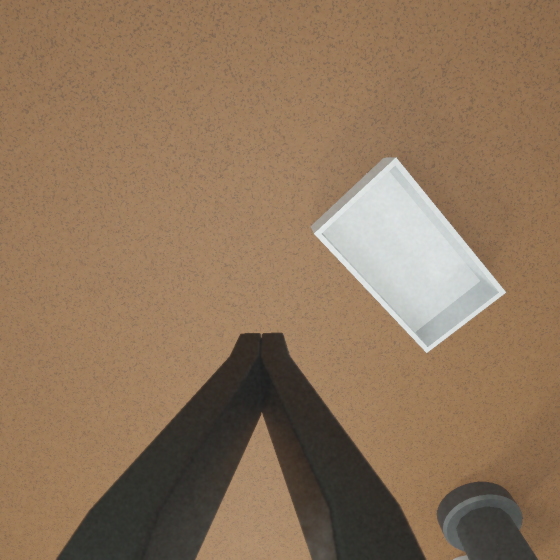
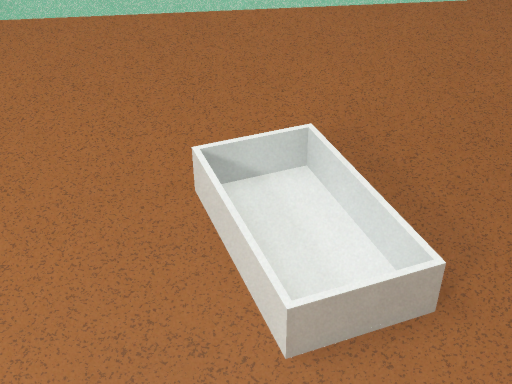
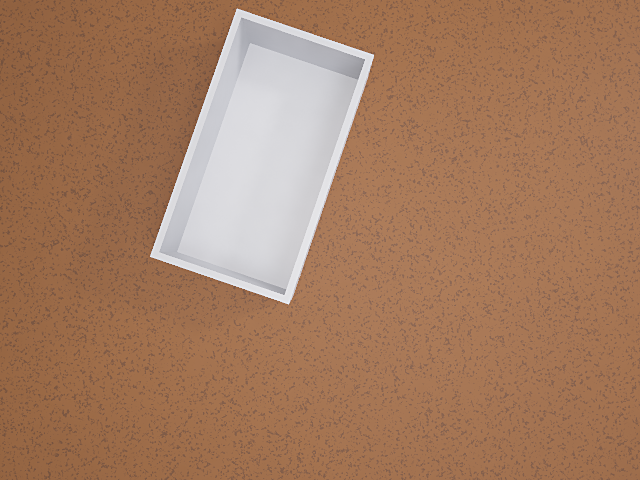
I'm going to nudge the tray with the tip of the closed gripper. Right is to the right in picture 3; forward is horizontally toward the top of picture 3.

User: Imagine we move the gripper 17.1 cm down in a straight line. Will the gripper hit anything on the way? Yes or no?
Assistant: No
